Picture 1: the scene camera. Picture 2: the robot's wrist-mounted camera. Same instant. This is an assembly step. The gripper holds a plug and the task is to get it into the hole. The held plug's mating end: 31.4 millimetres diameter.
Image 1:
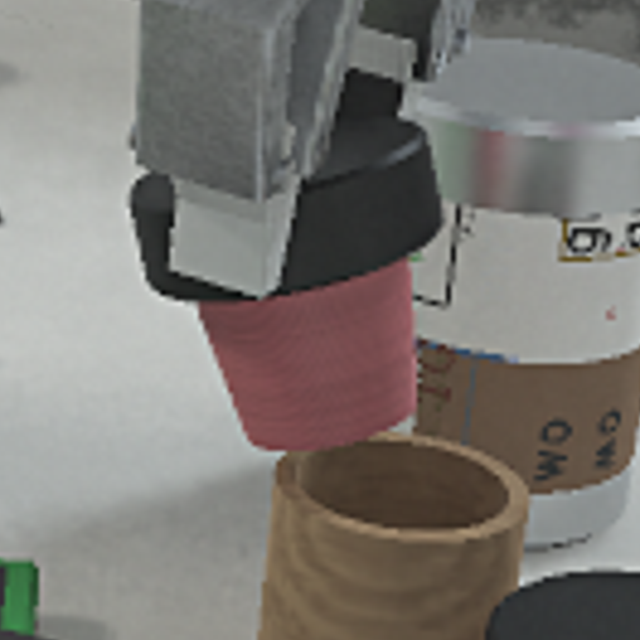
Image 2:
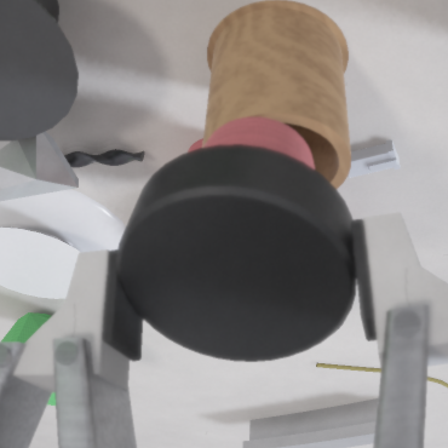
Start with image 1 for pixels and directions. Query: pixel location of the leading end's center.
(332, 419)
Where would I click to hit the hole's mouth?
(402, 483)
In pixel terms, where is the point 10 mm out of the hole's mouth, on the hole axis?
(409, 421)
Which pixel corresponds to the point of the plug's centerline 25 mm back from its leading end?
(297, 258)
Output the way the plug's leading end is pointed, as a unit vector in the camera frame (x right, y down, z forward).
[0.21, 0.94, 0.25]
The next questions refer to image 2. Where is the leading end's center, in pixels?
(257, 165)
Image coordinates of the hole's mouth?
(276, 165)
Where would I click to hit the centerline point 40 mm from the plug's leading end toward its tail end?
(233, 288)
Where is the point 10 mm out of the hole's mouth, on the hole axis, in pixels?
(275, 197)
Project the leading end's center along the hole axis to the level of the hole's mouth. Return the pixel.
(258, 137)
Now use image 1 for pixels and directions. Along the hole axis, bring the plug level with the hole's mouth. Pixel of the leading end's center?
(326, 472)
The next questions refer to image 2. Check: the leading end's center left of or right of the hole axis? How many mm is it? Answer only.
Left, 4.5 mm
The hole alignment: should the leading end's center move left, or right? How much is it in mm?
Right, 4.5 mm
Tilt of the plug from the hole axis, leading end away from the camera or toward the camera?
Away
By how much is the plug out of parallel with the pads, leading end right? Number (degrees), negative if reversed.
2
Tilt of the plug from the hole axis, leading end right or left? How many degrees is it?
Right, 5°
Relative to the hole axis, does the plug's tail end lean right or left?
Left
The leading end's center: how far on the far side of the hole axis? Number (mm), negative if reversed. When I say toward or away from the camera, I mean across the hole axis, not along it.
-10.4
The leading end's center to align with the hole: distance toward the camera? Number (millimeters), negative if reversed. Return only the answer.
-10.4
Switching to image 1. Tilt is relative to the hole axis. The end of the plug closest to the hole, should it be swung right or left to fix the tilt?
It should be swung left.
